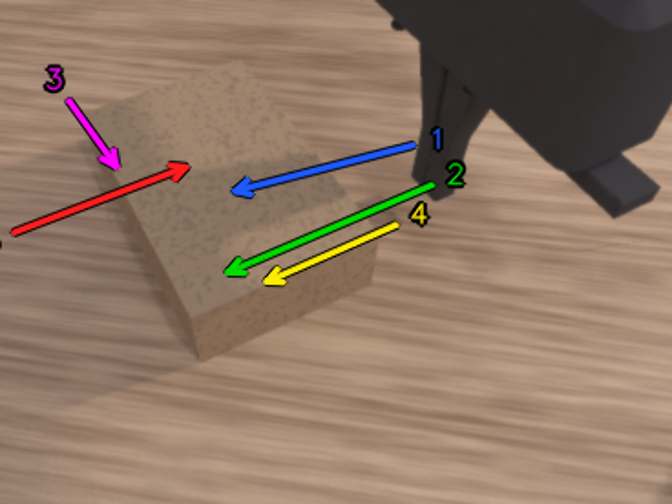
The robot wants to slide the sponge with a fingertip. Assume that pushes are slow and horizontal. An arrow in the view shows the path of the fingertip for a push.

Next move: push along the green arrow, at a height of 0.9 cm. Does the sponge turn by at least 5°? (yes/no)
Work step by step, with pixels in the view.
The push goes from (432, 184) to (228, 272).
In the view, it goes mostly left.
The center of mass is at (222, 196). Projected to the push's height, it's at (223, 205).
The push's line passes below the center of mass.
Pushing left, below the center of mass, turns it clockwise.
Answer: yes
